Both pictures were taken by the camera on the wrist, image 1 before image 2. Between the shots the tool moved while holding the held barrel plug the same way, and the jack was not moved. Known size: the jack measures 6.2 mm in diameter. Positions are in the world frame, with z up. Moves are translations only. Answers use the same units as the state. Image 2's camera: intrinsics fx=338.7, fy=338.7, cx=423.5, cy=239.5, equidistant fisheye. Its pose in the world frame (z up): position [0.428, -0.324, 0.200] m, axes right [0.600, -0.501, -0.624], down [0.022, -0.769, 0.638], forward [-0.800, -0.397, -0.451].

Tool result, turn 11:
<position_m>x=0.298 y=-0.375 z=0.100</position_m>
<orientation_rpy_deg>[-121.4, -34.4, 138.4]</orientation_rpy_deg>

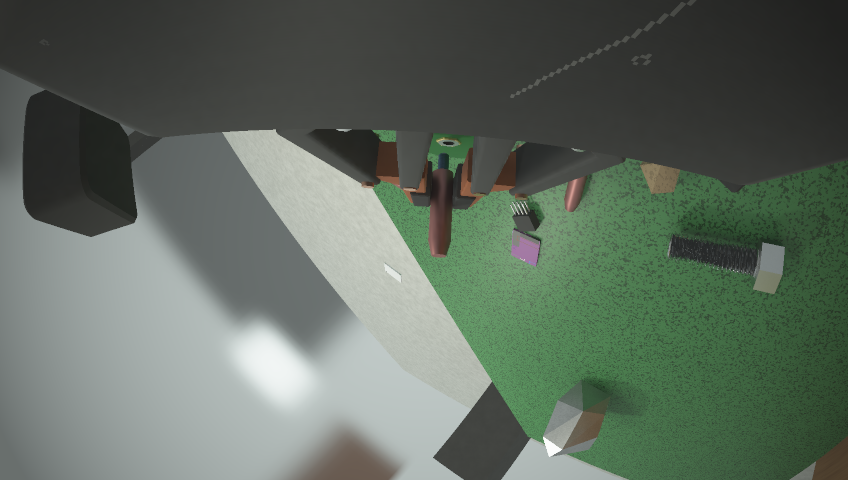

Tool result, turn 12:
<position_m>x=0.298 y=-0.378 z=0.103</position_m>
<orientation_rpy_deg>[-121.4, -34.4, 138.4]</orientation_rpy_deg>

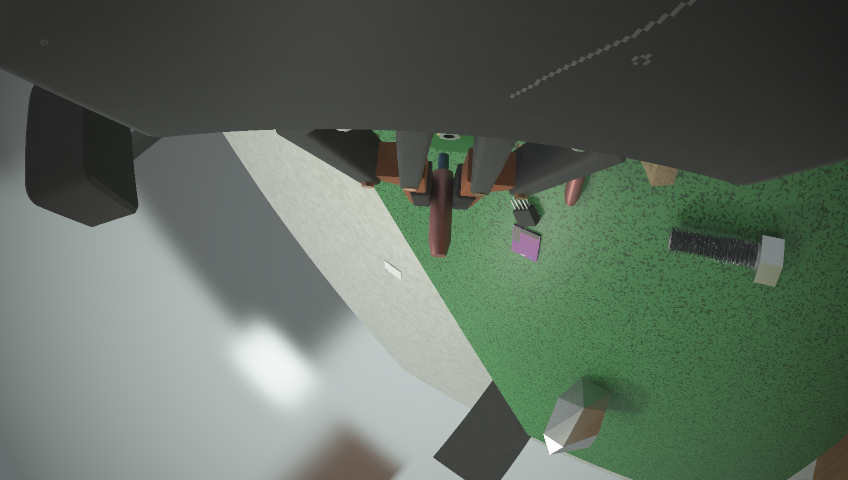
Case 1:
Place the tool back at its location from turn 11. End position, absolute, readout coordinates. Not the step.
x=0.298 y=-0.375 z=0.100
